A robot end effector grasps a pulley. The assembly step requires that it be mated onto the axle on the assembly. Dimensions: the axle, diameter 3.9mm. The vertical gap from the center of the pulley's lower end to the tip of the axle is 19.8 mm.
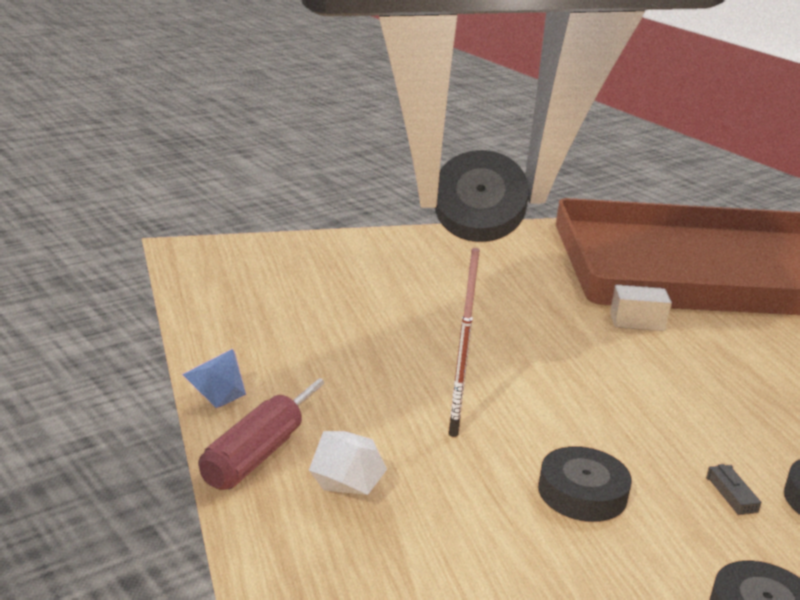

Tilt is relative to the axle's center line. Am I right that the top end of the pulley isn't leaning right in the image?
Yes

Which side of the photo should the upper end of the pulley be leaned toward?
The right.

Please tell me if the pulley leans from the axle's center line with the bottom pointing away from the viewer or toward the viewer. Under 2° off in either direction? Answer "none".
Away

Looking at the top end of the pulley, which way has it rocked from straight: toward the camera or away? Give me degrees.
Toward the camera, 34°

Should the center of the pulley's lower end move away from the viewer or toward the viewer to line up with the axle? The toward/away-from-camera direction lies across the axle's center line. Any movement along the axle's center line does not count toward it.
Toward

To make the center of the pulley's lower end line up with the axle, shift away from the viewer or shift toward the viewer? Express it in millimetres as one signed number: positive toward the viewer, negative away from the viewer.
6

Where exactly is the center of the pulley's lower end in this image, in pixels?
(480, 204)

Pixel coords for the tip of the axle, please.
(475, 249)

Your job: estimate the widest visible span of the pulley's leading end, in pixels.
93 px

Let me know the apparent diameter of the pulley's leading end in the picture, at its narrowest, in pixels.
76 px

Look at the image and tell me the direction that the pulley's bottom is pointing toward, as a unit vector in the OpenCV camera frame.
[0.06, 0.48, 0.87]

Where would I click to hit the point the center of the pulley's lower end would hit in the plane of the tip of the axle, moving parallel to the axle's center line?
(475, 244)

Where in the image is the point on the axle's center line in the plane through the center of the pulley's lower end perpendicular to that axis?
(480, 209)
